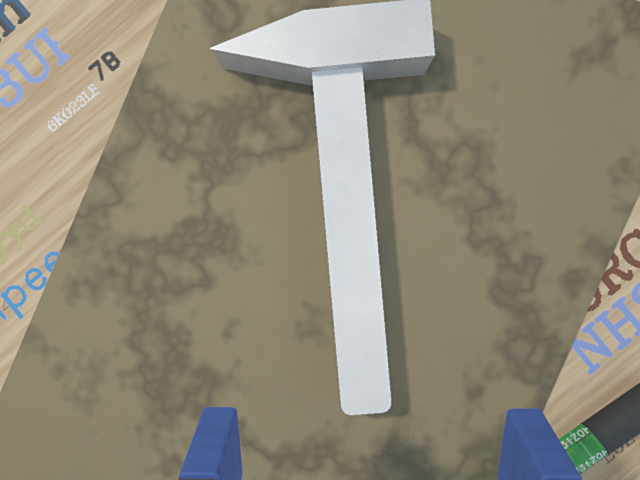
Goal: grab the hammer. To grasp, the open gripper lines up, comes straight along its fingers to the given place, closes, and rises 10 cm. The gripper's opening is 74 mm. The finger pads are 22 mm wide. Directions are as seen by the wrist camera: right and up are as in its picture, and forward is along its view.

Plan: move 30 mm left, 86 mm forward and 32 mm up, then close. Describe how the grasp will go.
A finger hits the hammer on the way in.

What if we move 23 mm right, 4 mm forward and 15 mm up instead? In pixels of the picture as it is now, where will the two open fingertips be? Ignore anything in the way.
(320, 384) and (574, 385)

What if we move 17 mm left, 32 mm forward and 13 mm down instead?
(206, 439) and (416, 441)

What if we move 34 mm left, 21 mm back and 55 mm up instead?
(85, 252) and (391, 251)

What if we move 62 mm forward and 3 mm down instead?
(264, 387) and (444, 388)

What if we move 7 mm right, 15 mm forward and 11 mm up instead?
(270, 386) and (505, 387)

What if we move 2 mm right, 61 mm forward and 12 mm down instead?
(269, 409) and (450, 410)
